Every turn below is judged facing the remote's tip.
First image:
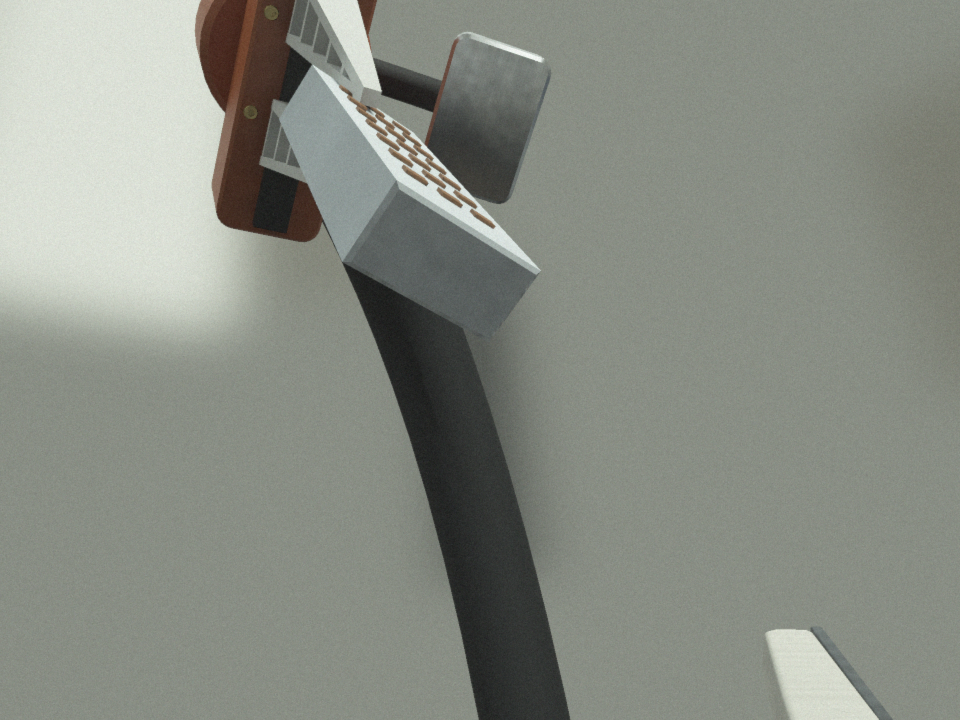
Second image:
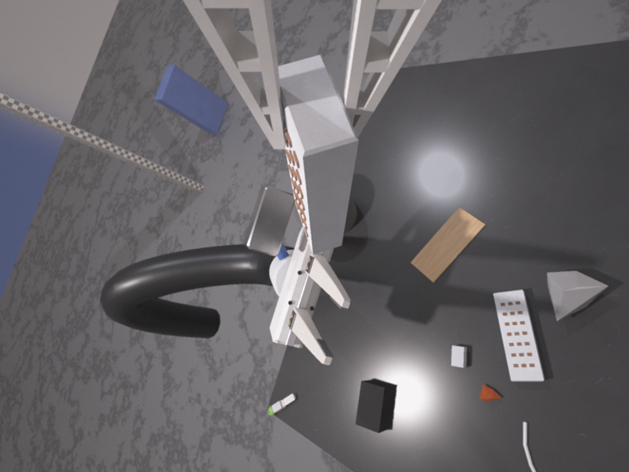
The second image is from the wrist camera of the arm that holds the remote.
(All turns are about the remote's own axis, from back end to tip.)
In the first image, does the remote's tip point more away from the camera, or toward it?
toward

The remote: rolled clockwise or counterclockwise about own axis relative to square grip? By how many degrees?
18.1° clockwise
